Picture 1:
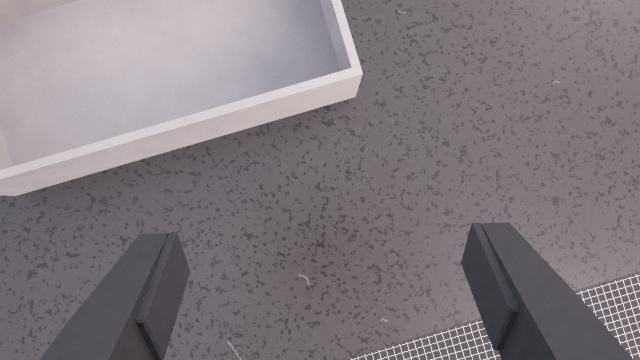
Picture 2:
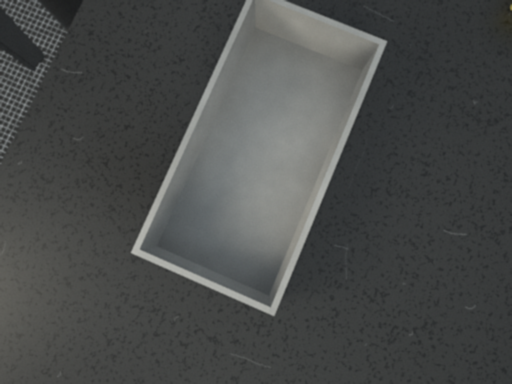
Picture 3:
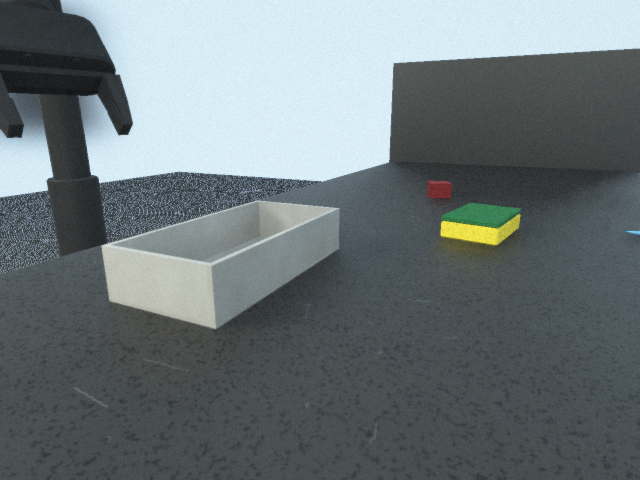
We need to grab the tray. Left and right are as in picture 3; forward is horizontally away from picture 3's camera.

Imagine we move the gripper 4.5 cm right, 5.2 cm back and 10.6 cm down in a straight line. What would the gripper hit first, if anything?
The tray
